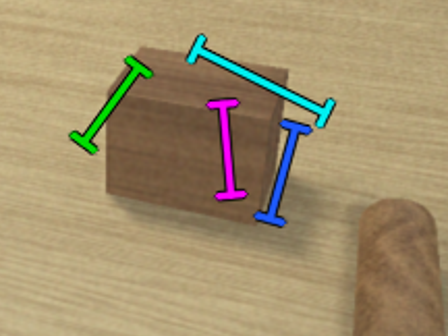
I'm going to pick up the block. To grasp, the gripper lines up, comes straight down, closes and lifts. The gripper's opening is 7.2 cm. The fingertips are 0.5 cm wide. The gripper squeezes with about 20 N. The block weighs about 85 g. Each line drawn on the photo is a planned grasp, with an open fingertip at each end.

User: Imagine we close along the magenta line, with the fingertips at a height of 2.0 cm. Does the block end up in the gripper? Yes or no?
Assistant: Yes
